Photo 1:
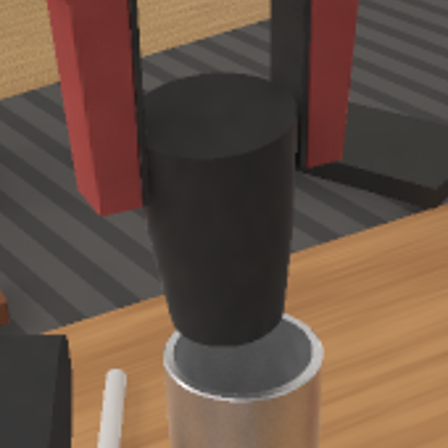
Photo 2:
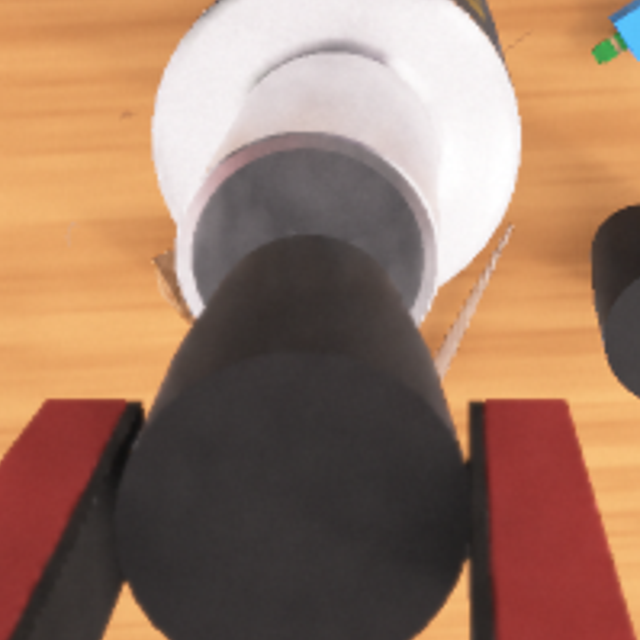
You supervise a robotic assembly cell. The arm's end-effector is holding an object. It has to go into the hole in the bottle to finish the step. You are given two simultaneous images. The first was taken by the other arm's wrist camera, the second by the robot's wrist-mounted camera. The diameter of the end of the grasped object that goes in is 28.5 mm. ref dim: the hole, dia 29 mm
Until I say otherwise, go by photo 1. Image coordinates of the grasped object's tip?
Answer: (227, 309)

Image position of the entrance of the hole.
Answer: (242, 350)

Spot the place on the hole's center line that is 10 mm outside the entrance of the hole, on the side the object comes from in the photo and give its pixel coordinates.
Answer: (242, 310)

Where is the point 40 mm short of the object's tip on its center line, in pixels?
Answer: (213, 137)

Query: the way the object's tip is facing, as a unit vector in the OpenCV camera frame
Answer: [0.08, 0.70, 0.71]

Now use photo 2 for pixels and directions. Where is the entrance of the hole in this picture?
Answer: (308, 260)

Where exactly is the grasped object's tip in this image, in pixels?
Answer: (307, 329)

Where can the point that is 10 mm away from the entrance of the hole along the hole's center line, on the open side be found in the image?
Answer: (300, 292)

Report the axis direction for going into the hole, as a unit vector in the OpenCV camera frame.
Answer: [-0.02, -0.22, 0.97]

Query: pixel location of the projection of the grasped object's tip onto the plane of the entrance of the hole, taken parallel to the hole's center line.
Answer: (312, 307)

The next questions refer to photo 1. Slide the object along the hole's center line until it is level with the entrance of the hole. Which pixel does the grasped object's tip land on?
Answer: (227, 335)

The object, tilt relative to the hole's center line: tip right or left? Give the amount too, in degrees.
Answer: right, 2°

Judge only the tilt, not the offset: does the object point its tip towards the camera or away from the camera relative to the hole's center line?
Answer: away

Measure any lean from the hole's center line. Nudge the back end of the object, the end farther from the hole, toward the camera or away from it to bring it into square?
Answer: Away from it

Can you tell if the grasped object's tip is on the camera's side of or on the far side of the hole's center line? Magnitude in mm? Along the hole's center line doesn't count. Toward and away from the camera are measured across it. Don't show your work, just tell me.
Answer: far side, 5.5 mm

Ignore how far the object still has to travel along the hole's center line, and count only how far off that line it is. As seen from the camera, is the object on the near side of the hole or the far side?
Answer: far

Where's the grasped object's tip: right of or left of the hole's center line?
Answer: left

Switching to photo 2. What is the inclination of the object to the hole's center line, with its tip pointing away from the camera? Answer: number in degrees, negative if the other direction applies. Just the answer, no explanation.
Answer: 5

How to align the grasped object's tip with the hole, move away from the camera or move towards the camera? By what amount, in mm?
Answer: towards, 6.0 mm

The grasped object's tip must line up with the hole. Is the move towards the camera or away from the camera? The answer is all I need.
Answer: towards
